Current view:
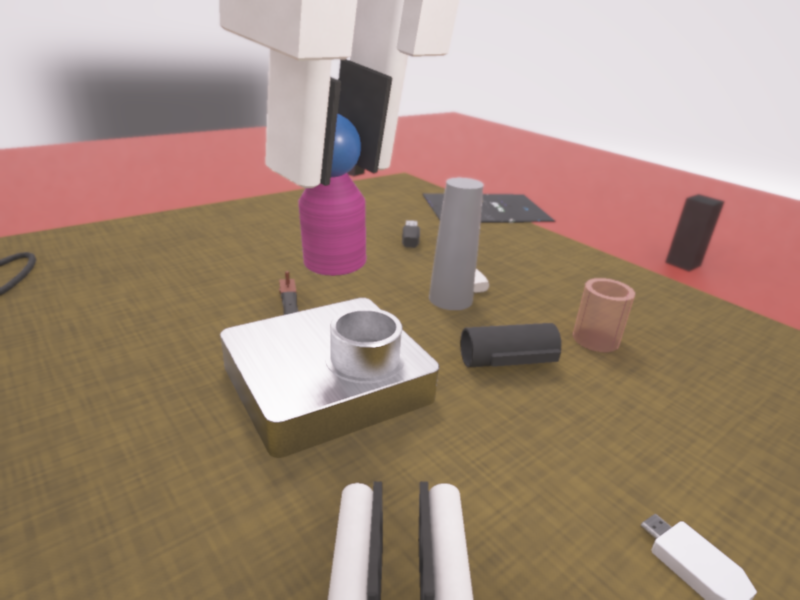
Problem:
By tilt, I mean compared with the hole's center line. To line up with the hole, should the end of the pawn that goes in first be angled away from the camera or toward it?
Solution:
toward
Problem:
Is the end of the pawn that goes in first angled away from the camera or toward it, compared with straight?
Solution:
away
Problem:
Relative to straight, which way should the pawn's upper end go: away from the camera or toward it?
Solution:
Its upper end should go away from the camera.
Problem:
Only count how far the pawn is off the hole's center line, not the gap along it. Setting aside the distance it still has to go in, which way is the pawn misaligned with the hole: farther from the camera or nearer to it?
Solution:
Farther
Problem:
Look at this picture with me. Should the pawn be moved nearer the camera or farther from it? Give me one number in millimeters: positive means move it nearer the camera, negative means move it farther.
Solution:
+6.4 mm
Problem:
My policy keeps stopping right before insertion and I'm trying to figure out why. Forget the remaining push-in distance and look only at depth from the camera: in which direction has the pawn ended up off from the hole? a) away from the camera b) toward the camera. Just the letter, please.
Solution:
a
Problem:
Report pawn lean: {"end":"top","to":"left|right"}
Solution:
{"end":"top","to":"left"}
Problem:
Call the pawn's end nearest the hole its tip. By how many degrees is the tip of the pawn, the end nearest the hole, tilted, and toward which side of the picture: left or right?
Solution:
3° to the right
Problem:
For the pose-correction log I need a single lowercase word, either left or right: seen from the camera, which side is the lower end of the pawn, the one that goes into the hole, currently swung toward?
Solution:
right
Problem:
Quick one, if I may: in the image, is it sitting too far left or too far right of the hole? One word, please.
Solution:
left
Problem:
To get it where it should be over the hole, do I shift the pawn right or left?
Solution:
right
